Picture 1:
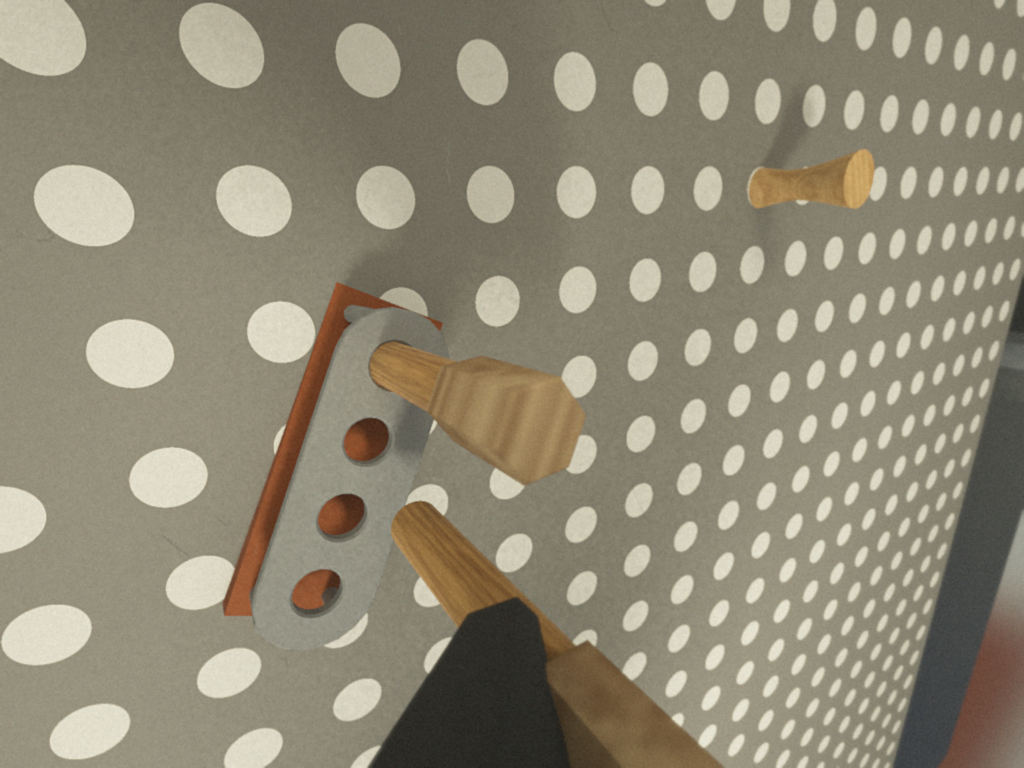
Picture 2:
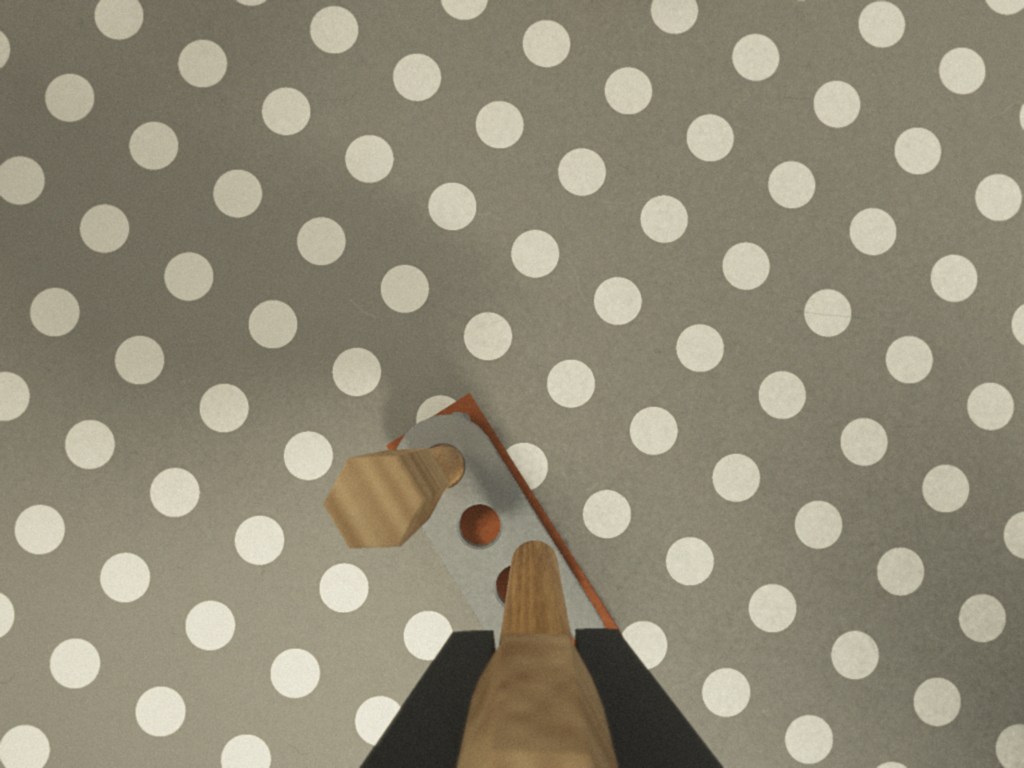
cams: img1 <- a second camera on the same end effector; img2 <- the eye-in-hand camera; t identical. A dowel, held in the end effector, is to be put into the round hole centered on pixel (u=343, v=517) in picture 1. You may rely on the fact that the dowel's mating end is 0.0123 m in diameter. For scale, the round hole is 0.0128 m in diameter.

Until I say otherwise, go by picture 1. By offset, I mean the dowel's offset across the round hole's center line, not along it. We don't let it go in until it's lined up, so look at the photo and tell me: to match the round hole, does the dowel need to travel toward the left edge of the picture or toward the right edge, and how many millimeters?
Toward the left edge, 12.8 mm
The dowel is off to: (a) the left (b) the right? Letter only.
b
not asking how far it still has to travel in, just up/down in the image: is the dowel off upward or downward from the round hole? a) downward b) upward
b
